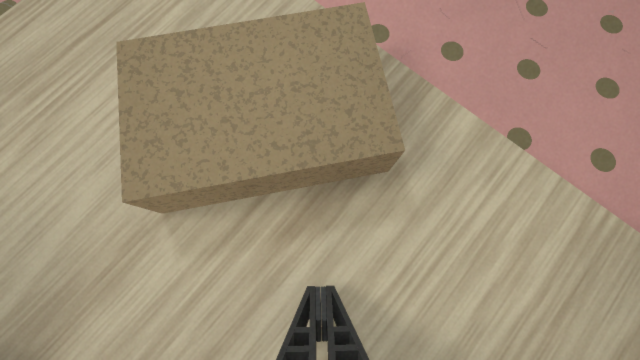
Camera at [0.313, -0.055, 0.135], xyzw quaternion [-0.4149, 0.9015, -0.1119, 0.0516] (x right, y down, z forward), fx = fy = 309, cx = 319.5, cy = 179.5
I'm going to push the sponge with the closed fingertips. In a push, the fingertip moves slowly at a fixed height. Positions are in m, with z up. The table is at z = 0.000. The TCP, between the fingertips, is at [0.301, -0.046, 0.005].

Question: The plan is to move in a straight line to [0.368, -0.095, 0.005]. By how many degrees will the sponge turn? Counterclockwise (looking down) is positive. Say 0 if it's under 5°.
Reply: 27

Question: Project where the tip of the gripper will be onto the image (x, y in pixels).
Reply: [307, 108]

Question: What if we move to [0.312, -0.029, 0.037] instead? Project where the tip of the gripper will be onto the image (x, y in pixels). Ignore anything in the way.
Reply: [254, 323]
